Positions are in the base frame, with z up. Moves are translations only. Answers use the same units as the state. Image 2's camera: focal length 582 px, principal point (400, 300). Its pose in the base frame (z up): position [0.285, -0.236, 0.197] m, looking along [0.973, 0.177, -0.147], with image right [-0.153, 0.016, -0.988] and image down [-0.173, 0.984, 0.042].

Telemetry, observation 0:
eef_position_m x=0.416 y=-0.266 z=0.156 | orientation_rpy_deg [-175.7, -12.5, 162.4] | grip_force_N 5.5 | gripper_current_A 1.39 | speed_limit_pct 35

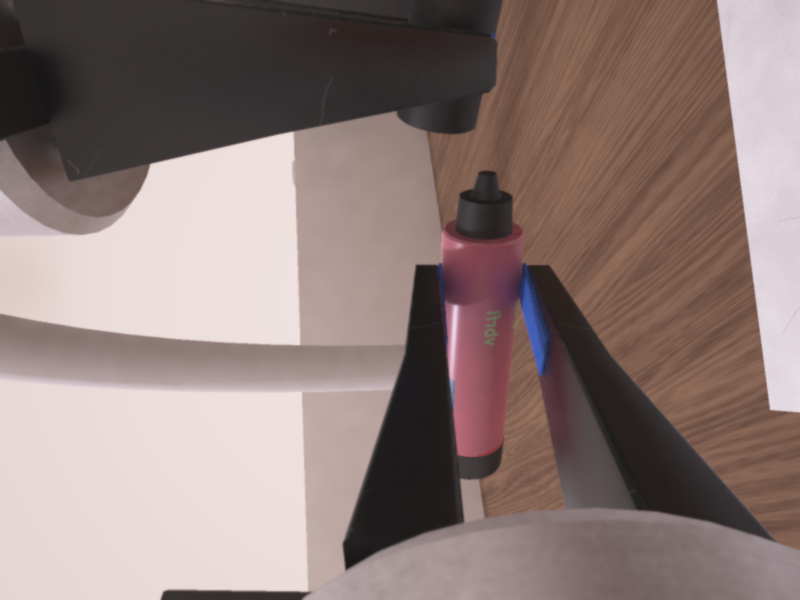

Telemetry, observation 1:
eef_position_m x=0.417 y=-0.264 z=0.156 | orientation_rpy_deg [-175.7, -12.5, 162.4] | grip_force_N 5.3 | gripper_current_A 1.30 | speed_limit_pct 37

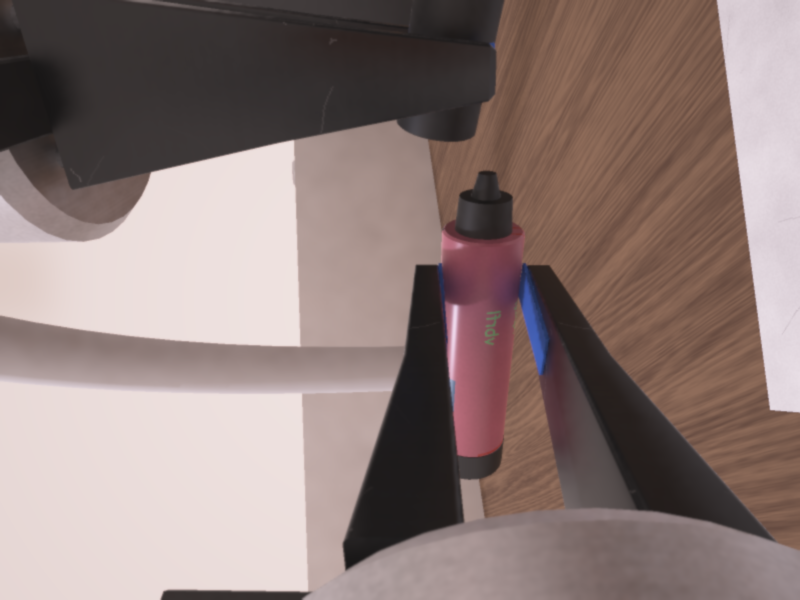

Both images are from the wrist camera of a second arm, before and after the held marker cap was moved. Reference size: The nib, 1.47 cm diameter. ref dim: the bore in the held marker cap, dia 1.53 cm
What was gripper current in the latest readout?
1.30 A
